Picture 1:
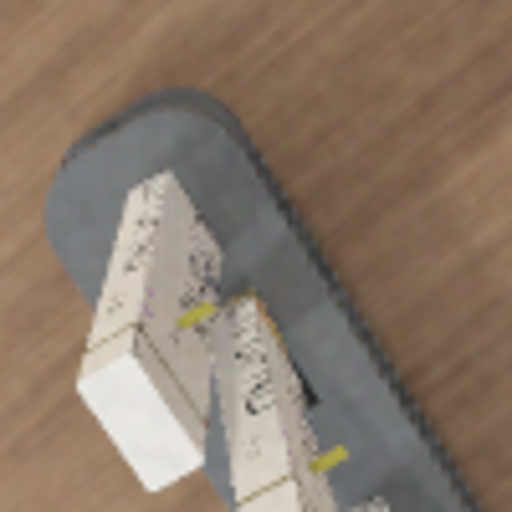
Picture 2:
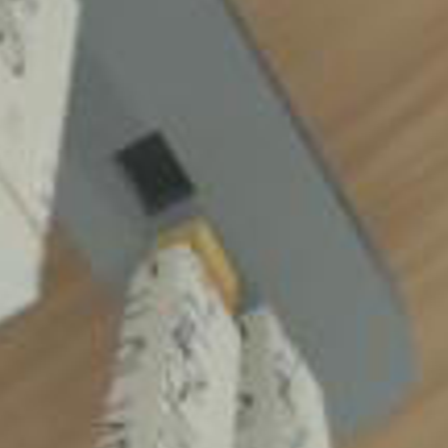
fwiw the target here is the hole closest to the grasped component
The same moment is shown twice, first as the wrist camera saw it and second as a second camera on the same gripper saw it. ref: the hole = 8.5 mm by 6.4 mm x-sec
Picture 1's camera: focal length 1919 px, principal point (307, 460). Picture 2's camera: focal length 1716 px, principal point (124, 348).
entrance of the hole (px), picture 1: (283, 388)
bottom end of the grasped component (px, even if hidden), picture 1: (247, 324)
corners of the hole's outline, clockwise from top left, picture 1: (245, 374), (287, 350), (321, 402), (279, 425)
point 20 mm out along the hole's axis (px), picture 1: (284, 445)
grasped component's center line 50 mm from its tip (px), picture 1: (278, 460)
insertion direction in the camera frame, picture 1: [-0.02, -0.38, 0.92]
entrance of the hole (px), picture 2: (153, 174)
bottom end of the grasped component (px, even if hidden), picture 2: (194, 257)
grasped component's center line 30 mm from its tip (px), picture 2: (175, 393)
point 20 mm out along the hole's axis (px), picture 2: (152, 249)
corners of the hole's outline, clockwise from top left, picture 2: (107, 157), (158, 128), (198, 192), (147, 220)
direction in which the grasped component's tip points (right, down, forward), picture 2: [0.09, -0.48, 0.87]
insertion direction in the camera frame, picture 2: [0.02, -0.45, 0.89]
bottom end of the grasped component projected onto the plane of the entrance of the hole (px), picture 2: (194, 253)
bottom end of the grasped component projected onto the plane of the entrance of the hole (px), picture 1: (247, 321)
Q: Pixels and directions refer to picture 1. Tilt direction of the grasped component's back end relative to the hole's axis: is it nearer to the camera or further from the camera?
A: nearer
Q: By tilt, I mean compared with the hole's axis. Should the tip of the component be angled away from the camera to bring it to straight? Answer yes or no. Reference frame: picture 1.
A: no
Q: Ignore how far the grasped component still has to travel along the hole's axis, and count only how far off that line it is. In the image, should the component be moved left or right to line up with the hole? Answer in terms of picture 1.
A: Right
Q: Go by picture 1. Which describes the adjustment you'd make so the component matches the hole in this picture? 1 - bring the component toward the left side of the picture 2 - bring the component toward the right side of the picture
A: 2
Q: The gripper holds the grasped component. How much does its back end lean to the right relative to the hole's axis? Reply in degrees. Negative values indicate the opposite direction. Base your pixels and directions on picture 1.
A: 4
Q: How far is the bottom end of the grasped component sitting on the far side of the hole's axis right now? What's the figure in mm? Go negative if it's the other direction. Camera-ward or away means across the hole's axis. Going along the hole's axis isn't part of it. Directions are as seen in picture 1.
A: -9.1
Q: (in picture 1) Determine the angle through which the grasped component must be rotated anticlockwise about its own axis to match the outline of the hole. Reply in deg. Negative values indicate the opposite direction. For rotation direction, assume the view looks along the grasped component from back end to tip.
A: 3
